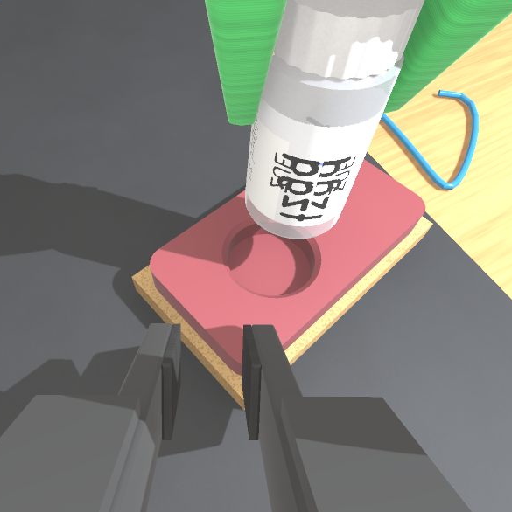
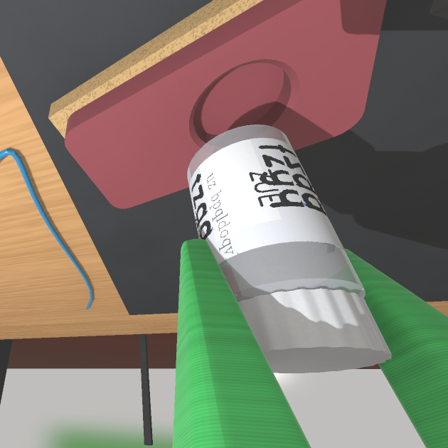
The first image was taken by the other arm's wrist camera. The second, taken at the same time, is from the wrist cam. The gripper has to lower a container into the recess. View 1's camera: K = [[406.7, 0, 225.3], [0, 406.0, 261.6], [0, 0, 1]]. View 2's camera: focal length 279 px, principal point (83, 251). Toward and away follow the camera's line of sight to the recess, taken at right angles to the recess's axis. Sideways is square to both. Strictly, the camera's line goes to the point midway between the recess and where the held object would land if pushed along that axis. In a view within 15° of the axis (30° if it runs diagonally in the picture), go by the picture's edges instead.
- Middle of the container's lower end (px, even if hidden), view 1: (292, 203)
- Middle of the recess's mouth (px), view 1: (271, 253)
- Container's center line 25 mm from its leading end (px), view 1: (305, 148)
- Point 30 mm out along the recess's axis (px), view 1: (282, 202)
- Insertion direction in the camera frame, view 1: [-0.03, 0.54, 0.84]
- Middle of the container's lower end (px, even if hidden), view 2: (234, 162)
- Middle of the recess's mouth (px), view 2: (240, 113)
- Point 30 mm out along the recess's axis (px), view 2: (261, 165)
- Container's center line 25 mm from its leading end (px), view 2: (251, 215)
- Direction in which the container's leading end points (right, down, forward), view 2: [0.06, -0.85, 0.52]
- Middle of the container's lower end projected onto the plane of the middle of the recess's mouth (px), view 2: (221, 123)
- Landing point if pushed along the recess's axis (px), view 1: (282, 242)
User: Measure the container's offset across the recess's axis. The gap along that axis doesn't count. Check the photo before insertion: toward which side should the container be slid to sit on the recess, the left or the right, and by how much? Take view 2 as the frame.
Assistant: The right, 7.2 mm
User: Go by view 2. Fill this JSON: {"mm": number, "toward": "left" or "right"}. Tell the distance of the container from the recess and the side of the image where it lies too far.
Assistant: {"mm": 7.2, "toward": "left"}
